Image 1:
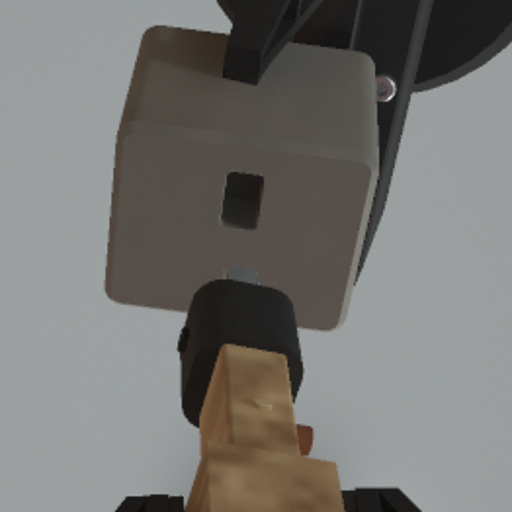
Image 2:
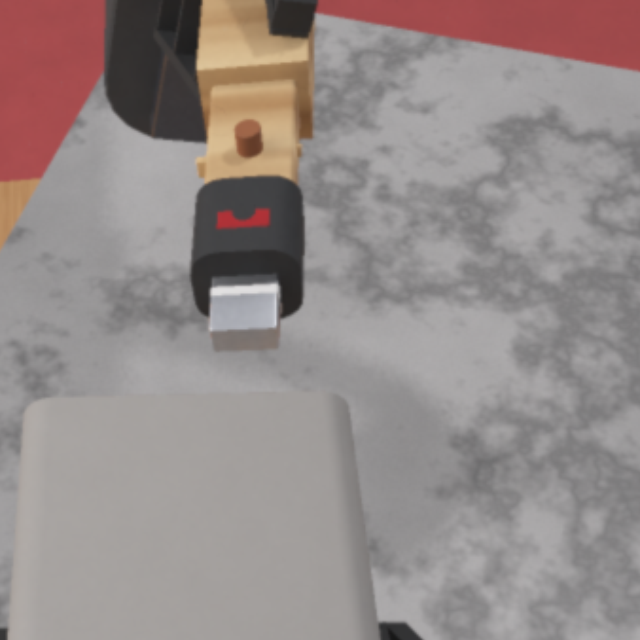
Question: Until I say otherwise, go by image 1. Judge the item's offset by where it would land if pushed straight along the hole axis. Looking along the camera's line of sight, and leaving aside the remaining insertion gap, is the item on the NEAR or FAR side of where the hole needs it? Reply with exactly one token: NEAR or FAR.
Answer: NEAR

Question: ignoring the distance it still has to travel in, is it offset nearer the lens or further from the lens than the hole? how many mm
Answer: nearer the lens, 1.3 mm

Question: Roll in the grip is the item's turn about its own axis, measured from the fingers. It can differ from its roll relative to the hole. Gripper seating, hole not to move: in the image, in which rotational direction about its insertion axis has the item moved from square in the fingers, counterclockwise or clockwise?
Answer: Clockwise

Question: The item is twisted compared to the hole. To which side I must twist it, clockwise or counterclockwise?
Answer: Counterclockwise

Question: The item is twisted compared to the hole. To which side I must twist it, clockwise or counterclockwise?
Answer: Counterclockwise

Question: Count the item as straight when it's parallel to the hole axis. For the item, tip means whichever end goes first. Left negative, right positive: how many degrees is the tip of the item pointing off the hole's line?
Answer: -6°

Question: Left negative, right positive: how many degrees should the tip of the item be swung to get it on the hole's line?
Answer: 6°

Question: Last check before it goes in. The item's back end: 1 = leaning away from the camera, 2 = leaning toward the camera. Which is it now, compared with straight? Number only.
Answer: 2

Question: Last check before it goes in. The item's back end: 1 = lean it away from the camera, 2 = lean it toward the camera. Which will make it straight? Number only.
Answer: 1
